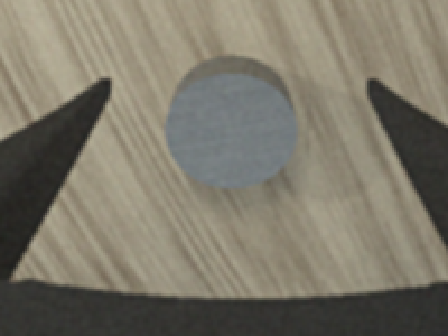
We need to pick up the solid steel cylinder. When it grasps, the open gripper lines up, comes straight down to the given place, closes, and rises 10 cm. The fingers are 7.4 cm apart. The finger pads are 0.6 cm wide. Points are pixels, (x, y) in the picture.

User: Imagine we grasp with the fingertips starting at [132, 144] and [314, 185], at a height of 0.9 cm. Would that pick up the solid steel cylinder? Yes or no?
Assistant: No
